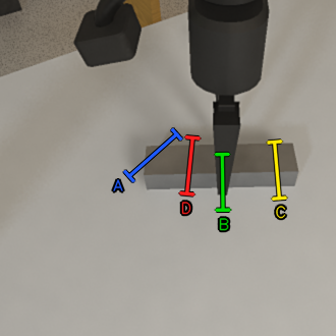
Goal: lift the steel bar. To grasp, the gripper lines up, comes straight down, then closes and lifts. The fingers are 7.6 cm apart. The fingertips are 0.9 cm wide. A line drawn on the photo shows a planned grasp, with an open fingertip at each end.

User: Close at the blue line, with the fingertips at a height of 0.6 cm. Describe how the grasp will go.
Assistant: It slips out as the fingers close.
